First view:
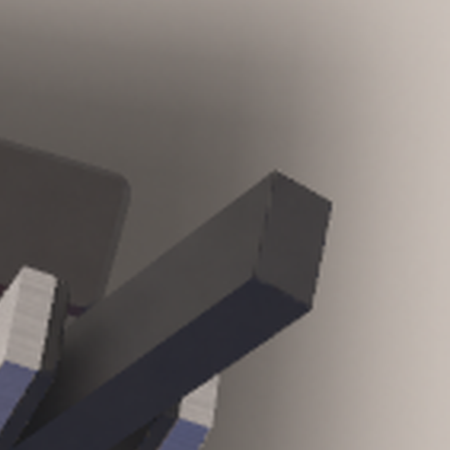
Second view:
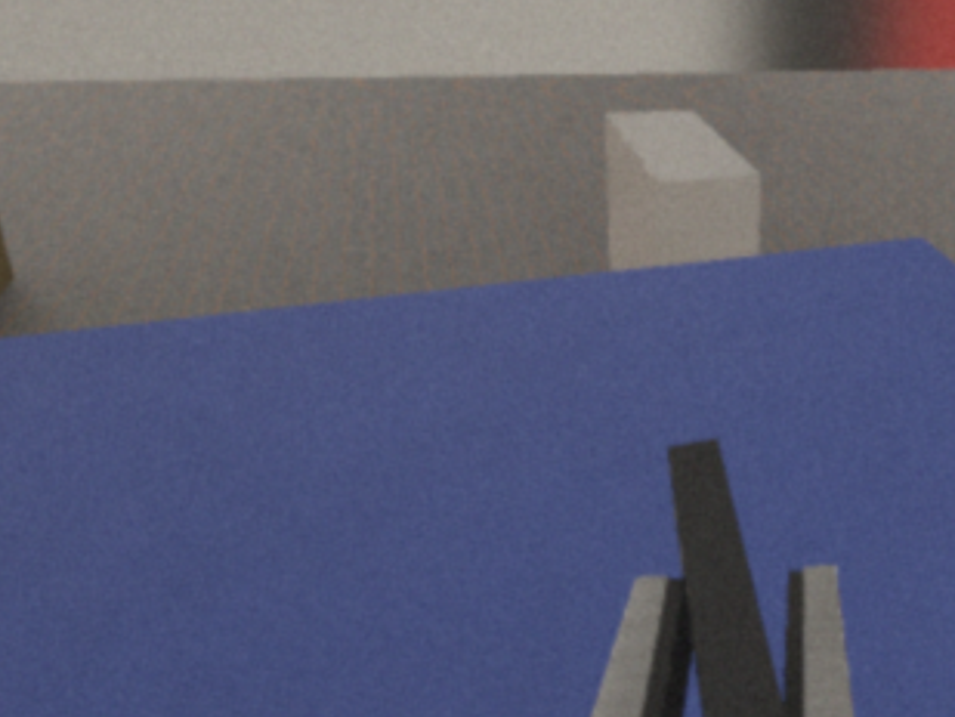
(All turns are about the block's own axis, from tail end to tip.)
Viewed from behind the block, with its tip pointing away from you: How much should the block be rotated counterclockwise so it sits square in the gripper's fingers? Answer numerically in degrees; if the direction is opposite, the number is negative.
-2
